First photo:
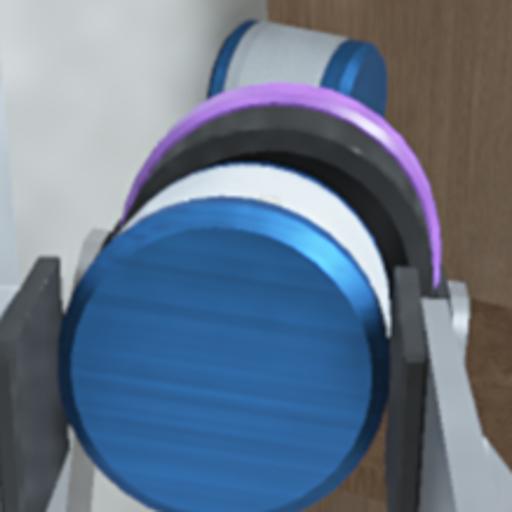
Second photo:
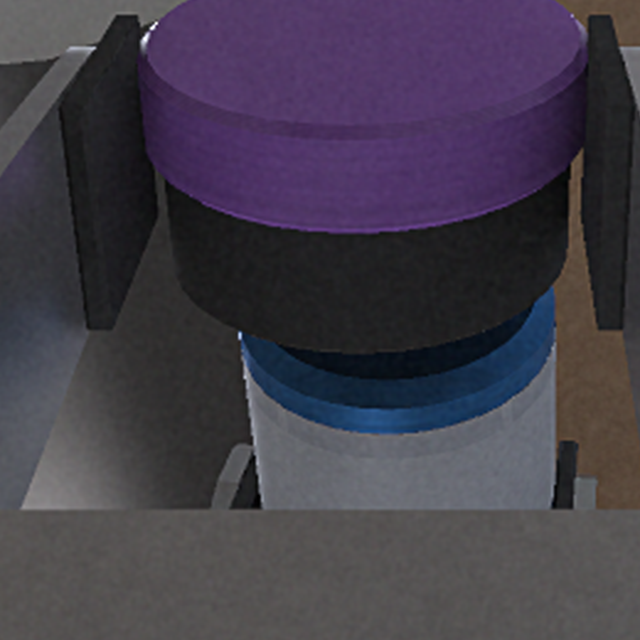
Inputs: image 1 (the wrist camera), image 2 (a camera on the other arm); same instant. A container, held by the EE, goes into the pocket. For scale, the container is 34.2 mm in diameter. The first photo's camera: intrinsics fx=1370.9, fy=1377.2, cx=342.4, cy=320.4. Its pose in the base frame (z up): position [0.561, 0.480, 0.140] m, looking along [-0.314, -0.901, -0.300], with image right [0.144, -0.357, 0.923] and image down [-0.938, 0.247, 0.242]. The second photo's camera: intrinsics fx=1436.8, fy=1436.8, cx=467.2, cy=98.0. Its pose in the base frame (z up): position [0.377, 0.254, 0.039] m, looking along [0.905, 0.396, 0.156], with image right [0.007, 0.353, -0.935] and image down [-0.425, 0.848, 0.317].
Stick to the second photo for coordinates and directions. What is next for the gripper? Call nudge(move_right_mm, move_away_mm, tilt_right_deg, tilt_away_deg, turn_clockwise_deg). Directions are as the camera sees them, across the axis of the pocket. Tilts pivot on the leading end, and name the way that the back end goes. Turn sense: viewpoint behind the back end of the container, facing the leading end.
nudge(-2.5, 0.3, -2, -5, 0)
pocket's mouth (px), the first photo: [273, 286]
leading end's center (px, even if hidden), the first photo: [250, 297]
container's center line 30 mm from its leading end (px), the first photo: [226, 363]
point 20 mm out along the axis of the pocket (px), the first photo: [263, 339]
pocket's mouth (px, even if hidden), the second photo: [371, 242]
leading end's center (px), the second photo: [396, 287]
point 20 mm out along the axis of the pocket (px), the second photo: [376, 397]
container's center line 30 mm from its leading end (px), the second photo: [409, 492]
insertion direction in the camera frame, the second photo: [0.00, -0.91, -0.41]
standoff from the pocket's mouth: 5.5 mm
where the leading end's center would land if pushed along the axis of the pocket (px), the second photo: [395, 243]
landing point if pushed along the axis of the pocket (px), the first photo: [254, 284]

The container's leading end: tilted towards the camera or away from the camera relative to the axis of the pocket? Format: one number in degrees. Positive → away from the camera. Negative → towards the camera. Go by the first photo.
+5
